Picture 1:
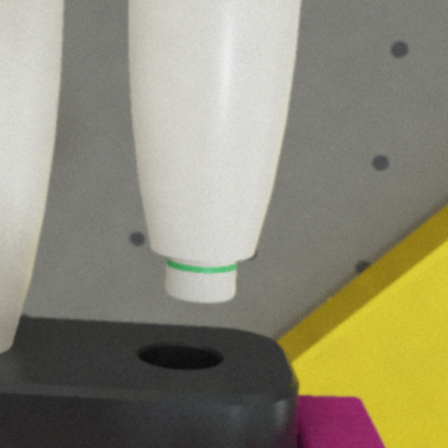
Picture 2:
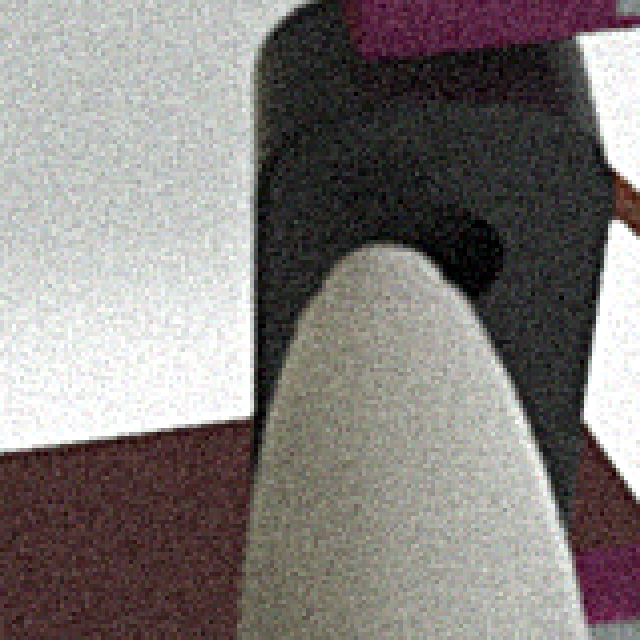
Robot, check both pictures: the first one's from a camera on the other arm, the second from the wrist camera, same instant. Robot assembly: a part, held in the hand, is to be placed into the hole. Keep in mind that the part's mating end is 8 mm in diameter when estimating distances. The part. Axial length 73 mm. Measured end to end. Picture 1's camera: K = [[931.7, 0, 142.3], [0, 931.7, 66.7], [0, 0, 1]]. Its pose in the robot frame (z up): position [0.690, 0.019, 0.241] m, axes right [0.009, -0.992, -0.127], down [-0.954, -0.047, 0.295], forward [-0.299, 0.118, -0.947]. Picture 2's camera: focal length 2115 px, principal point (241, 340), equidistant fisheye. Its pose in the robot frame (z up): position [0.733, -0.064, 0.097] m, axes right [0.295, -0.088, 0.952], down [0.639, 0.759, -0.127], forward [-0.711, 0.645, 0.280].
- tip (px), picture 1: (200, 293)
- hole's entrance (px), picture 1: (180, 355)
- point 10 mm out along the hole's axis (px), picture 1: (184, 265)
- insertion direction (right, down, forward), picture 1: [-0.05, 1.00, 0.01]
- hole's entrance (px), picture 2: (436, 260)
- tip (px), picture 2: (383, 290)
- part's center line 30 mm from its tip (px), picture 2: (409, 621)
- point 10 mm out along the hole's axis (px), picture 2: (447, 352)
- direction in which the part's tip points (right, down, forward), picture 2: [0.00, -0.65, 0.76]
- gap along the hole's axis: 6 mm
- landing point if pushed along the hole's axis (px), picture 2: (378, 236)
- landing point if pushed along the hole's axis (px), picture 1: (197, 345)
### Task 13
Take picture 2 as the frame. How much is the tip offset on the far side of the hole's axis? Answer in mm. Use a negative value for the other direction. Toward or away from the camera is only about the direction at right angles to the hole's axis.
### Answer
-3
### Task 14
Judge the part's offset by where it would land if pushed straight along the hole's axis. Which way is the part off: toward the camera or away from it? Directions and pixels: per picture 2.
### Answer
Toward the camera, 3 mm.
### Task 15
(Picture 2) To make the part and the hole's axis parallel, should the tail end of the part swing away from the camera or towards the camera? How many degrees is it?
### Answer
0 deg
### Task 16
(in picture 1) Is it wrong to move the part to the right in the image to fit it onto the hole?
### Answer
Yes
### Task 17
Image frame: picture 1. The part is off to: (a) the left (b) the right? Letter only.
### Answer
b
